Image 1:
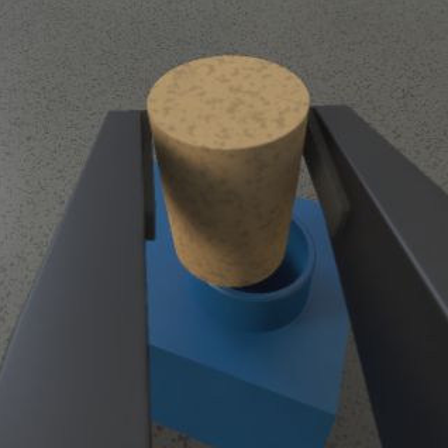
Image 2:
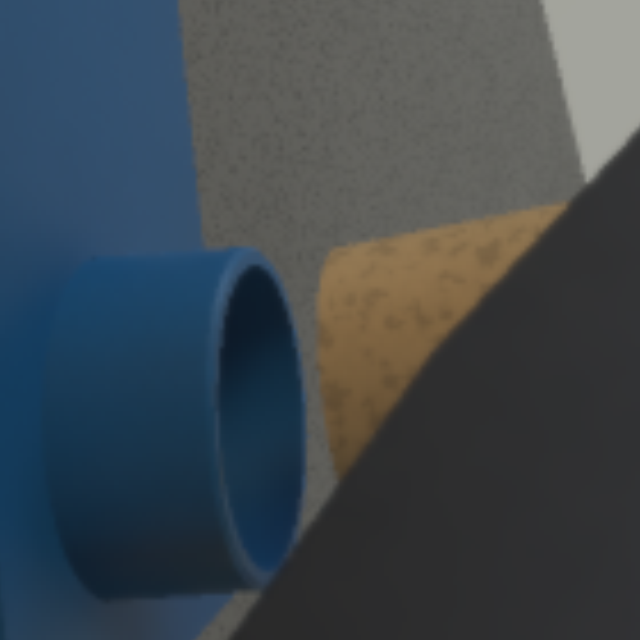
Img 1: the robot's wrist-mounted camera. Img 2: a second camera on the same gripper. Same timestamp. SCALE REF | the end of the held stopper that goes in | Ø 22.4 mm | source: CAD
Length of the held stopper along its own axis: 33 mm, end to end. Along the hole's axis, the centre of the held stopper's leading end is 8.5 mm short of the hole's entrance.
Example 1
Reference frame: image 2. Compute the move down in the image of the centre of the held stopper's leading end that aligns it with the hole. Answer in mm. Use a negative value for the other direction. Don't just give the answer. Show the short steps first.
Leading end at (355, 390), hole at (264, 416)
Gap along the axis ≈ 8.5 mm
Pushed straight in, it lands at (234, 399)
Its miss has a component of 19.4 px up in the image
Scale that way ≈ 13.92 px/mm
Offset = 19.4 / 13.92 = 1.4 mm
Answer: 1.4
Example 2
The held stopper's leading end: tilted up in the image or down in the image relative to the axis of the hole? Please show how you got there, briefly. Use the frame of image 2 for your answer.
Leading end at (355, 390)
10 mm back along its center line: (497, 372)
If it were straight, that would be at (497, 380)
The difference has a component of 8.7 px up in the image
At about 14.33 px/mm, that's 8.7 / 14.33 = 0.6 mm
Its rear end leans asin(0.6 / 10) = 3° that way, so its leading end points down in the image
Answer: down
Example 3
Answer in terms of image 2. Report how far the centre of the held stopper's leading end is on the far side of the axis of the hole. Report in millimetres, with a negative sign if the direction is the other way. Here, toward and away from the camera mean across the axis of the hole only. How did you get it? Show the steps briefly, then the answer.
Image 2: leading end at (355, 390), hole at (264, 416)
Image 1: leading end at (229, 240), hole at (250, 243)
Let g be the gap along the axis, d the offset away from image 2's camera, and s the offset downward in image 2
s ≈ -1.4 mm
In image 2 it looks 6.2 mm out along the axis: 0.96 g + 0.27 d = 6.2
In image 1 it looks 0.1 mm out along the axis: 0.61 g + 0.74 d - 0.28 s = 0.1
Solving: g = 8.6 mm, d = -7.4 mm
Answer: -7.4
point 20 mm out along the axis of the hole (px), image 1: (257, 174)
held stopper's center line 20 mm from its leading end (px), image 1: (227, 159)
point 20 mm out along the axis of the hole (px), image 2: (533, 398)
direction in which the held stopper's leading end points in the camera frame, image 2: [-0.99, 0.13, -0.01]
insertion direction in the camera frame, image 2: [-1.00, 0.07, 0.00]
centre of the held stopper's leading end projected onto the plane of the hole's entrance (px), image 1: (227, 267)
